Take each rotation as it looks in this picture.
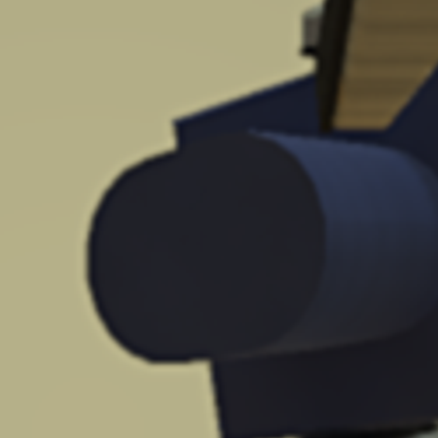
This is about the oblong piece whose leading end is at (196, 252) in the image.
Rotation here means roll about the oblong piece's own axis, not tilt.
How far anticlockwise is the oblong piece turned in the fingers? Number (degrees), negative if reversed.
10
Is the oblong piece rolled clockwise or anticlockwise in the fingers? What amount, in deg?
10° anticlockwise
